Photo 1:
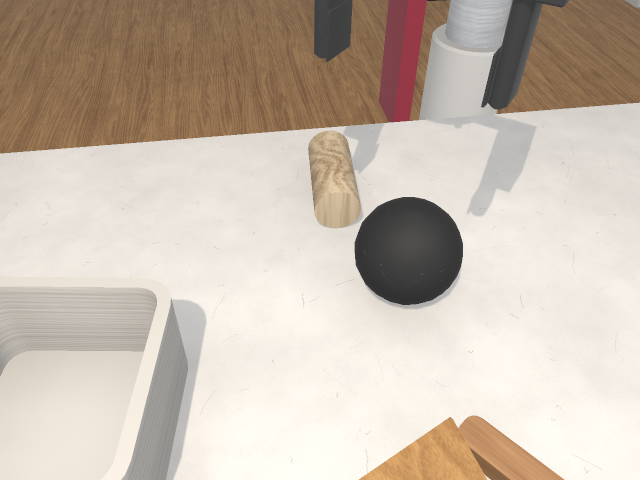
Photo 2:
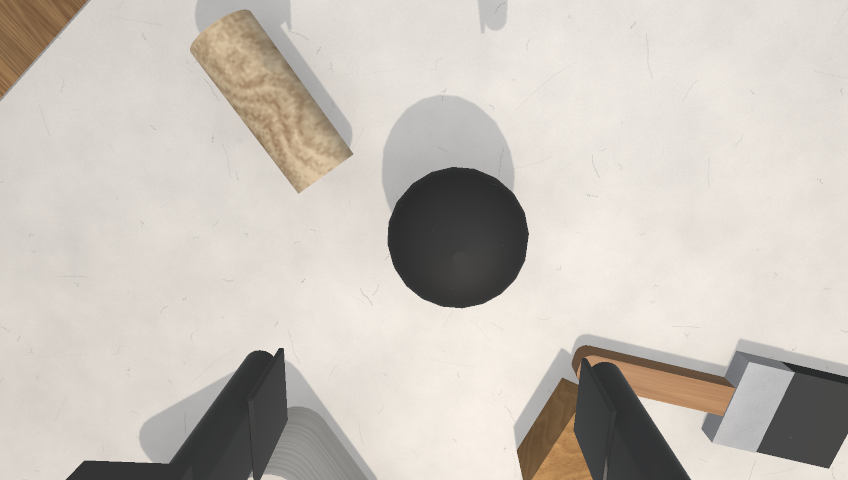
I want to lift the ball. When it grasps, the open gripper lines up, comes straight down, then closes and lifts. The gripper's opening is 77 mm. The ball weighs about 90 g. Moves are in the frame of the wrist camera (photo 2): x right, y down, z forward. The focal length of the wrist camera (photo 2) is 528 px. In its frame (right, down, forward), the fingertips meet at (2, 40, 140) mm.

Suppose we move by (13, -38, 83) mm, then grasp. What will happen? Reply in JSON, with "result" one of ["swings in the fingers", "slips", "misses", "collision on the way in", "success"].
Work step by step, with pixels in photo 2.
Open fingertips: (367, 241) and (549, 246)
Their height above the table: 60 mm
Way in: clear.
The fingers overlap it by 6 mm from their tips.
They meet a corner or a slope.
That's too steep for friction to hold.
Answer: {"result": "slips"}

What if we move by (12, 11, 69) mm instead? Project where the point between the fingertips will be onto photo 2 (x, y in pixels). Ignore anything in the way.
(458, 368)

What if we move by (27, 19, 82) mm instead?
(492, 379)
